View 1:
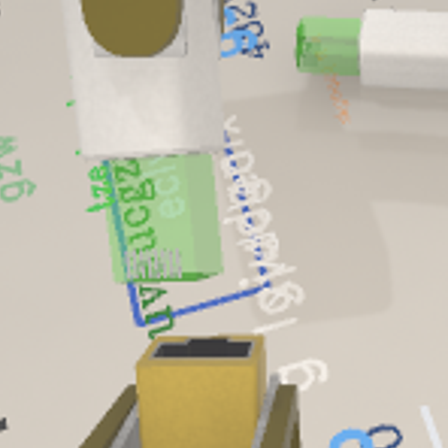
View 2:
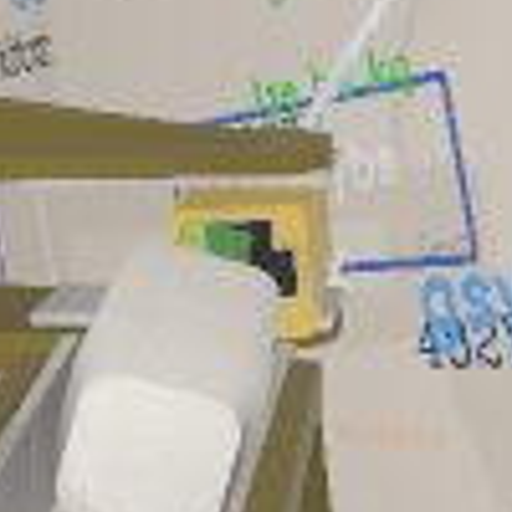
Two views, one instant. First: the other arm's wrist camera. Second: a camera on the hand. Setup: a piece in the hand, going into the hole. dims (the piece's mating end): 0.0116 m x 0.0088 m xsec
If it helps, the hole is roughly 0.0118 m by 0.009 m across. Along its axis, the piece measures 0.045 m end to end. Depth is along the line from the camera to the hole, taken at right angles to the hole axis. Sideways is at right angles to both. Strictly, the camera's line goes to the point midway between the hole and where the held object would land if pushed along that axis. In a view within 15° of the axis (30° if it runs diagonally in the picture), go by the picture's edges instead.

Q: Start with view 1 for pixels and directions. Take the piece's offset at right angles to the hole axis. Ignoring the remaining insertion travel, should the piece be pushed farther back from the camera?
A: Yes.

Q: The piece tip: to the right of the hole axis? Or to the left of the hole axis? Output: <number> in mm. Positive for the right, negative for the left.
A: -3.7

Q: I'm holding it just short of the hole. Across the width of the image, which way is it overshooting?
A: To the left.

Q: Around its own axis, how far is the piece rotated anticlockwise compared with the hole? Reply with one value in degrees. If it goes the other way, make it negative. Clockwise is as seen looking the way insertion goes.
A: -20.6

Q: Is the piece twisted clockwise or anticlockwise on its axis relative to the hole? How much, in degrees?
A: 20.6° clockwise

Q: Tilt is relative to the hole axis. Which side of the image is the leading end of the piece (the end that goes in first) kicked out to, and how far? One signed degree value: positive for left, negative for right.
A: -3.1°

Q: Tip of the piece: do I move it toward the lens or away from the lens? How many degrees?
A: Away from the lens, 4.9°

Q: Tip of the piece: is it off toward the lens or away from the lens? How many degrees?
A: Toward the lens, 4.9°
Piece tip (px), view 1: (169, 278)
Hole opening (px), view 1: (203, 350)
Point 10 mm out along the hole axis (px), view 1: (199, 273)
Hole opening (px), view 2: (243, 274)
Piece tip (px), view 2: (205, 278)
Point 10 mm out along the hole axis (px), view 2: (229, 310)
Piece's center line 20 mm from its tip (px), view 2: (184, 345)
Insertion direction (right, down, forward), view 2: [0.00, -0.31, 0.95]
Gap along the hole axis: 9.9 mm
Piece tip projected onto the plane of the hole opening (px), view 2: (219, 245)
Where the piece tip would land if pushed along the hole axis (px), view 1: (173, 355)
